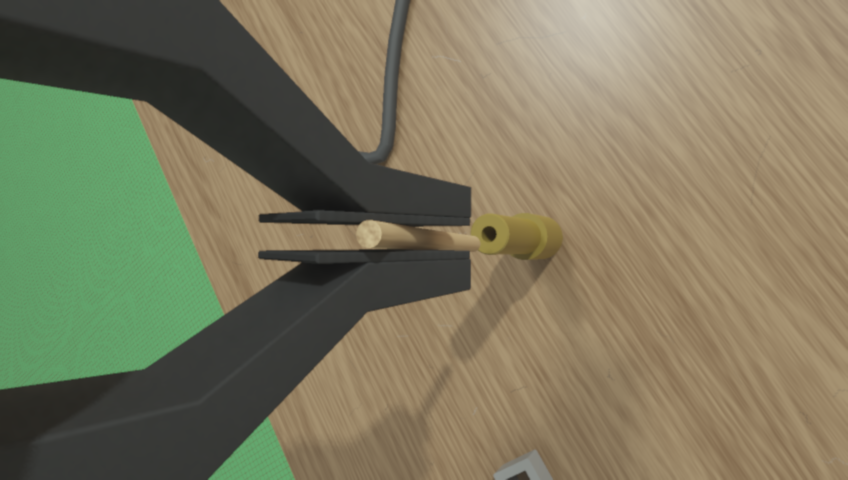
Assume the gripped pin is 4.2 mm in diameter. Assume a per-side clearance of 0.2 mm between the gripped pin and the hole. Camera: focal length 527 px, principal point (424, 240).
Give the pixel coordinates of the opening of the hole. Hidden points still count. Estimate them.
(488, 234)
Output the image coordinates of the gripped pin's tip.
(472, 244)
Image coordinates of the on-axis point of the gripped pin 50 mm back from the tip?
(400, 237)
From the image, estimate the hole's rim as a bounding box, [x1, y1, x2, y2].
[481, 225, 496, 242]
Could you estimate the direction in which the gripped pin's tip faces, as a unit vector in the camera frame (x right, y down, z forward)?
[0.34, 0.03, 0.94]
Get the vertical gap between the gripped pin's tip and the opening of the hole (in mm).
7.9 mm
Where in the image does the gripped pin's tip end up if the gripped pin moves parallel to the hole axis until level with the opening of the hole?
(483, 244)
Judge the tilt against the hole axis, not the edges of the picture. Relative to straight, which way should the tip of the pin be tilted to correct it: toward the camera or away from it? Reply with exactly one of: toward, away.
toward
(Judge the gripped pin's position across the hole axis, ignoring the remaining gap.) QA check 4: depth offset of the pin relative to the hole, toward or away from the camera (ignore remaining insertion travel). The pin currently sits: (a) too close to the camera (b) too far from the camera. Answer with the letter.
b
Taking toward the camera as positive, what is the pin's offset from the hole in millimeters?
-1.4 mm
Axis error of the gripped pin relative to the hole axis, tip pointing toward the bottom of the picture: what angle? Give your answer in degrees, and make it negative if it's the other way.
1
